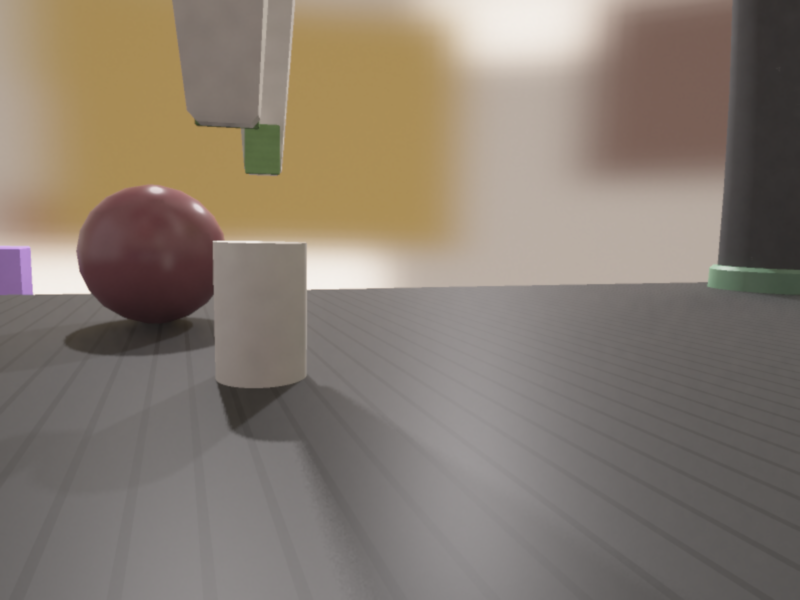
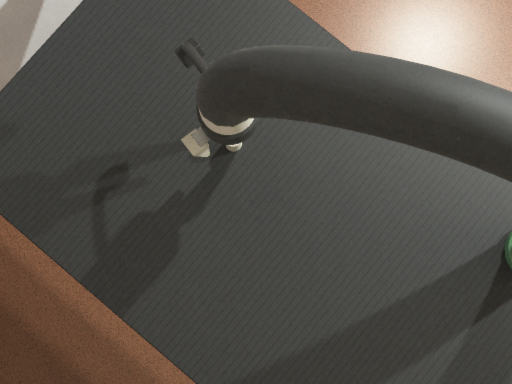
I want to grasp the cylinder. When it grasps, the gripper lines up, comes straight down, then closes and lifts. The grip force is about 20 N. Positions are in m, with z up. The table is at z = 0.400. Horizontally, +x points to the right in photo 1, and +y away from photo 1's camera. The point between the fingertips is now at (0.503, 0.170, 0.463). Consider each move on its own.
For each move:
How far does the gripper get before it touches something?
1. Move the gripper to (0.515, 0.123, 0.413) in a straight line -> About 0.046 m
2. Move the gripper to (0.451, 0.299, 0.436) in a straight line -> About 0.129 m
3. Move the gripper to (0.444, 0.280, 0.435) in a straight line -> About 0.068 m
